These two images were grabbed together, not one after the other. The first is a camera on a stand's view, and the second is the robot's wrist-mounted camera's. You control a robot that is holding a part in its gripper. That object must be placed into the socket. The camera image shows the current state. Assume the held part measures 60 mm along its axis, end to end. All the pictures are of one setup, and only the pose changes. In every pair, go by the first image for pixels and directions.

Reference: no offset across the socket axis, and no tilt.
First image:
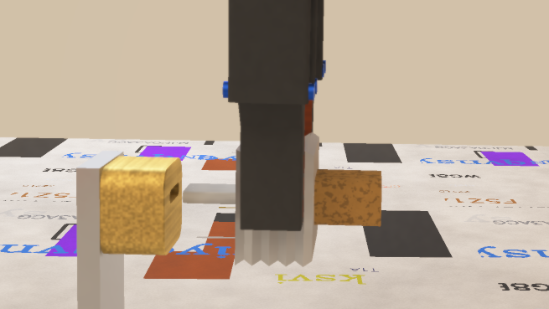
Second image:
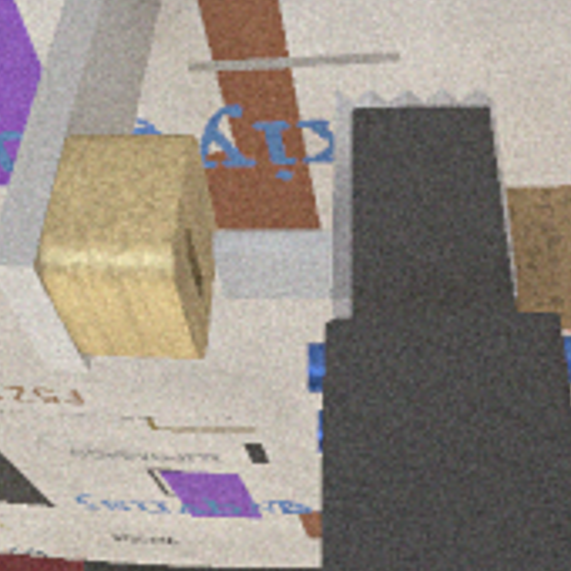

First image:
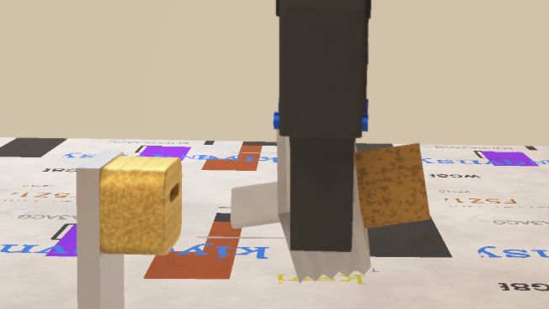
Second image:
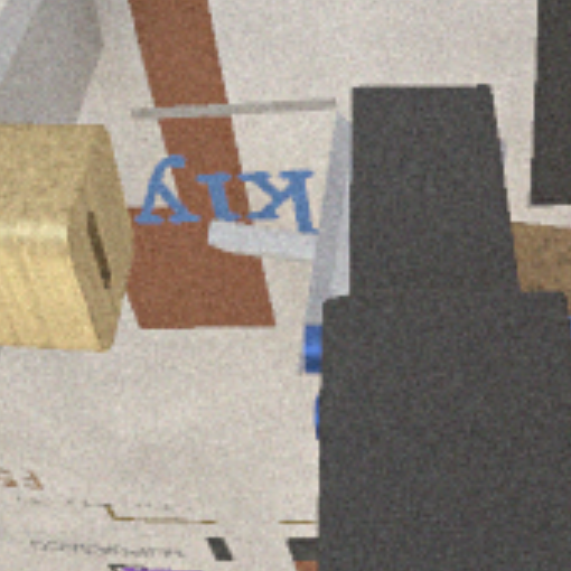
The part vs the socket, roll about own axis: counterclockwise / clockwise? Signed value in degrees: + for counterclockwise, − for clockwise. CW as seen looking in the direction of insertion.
38.2
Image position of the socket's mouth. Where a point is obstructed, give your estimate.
x=174, y=192
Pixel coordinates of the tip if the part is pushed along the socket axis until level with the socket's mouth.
x=174, y=206
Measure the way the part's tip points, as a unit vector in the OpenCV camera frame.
[-0.99, 0.14, 0.04]
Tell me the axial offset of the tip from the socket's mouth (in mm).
18.1

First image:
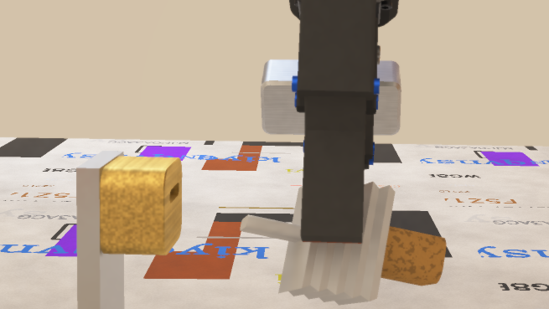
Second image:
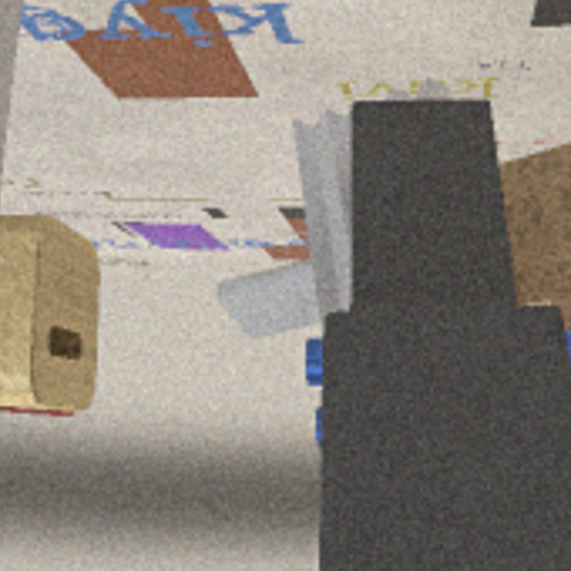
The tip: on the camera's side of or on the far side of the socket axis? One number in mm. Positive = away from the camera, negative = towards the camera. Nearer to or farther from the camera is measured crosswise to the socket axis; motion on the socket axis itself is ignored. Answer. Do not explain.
-8.9
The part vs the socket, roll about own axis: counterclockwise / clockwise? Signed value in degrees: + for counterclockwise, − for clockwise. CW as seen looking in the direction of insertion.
-20.8
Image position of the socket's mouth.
x=174, y=192
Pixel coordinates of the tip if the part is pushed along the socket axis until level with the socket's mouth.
x=168, y=221
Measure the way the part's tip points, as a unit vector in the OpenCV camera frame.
[-0.95, -0.23, -0.21]
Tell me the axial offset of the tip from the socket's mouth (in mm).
22.9

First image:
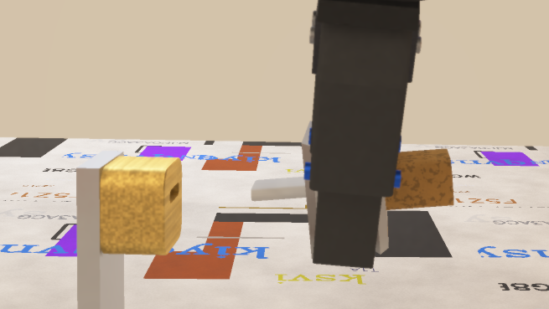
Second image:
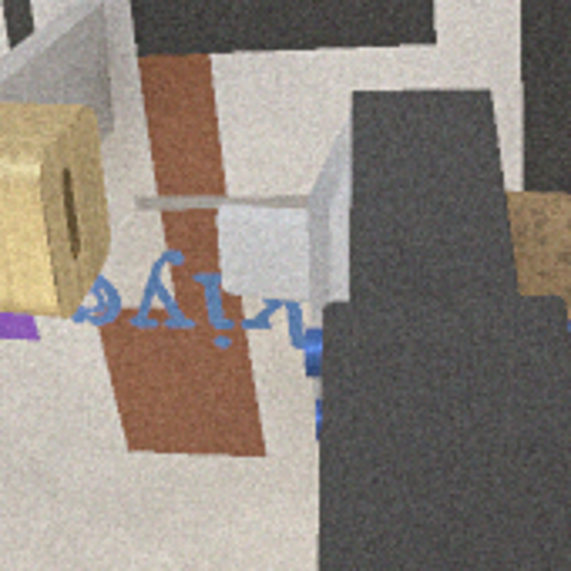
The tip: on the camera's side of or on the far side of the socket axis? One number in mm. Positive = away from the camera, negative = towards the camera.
-3.9
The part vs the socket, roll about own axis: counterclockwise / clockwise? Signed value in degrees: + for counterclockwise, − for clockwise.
1.9
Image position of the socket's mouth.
x=174, y=192
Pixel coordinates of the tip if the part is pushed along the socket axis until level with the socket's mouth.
x=172, y=188
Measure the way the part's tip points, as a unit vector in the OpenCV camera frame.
[-1.00, 0.07, 0.02]
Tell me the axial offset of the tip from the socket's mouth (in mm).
25.0

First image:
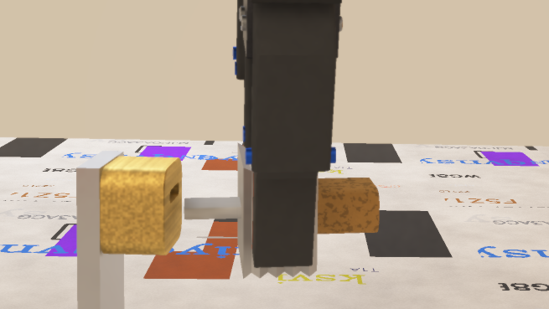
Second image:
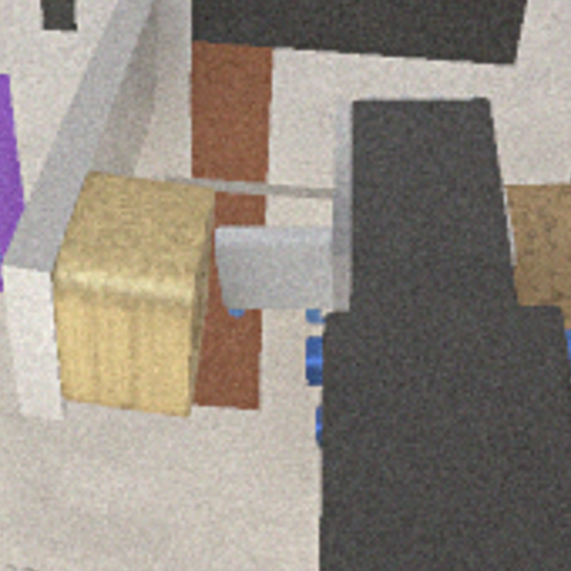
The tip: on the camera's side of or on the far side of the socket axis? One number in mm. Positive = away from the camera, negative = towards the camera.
5.5
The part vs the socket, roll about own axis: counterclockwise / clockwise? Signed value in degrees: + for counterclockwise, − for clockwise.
2.2
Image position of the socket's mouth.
x=174, y=192
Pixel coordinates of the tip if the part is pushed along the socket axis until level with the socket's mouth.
x=176, y=208
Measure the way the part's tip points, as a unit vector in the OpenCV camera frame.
[-0.99, 0.01, -0.17]
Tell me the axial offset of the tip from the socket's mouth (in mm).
2.3

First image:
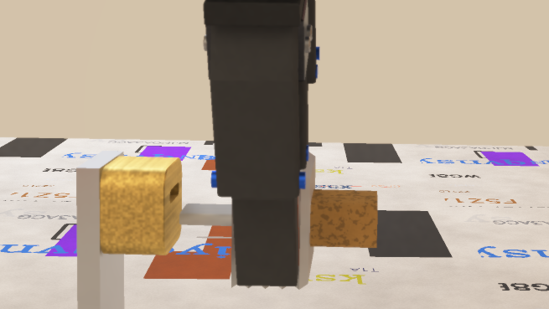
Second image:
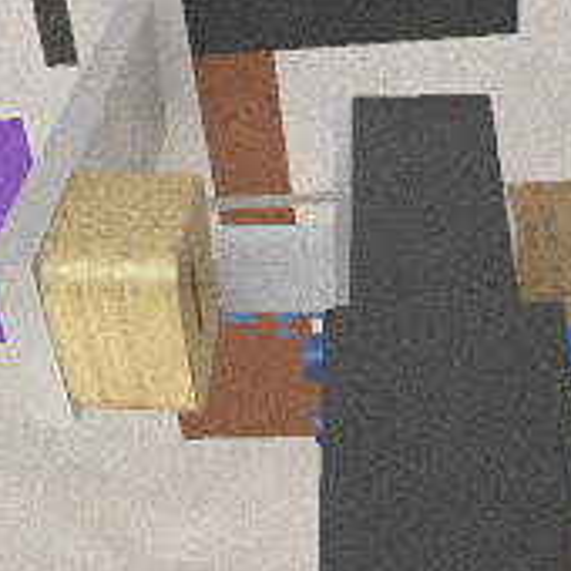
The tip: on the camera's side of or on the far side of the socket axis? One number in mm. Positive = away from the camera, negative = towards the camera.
2.0
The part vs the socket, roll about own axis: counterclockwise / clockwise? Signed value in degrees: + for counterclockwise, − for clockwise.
1.0
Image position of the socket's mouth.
x=174, y=192
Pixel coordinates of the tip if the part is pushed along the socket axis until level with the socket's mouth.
x=174, y=213
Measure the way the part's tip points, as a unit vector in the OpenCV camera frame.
[-1.00, -0.03, -0.01]
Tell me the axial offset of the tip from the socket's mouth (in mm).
2.7
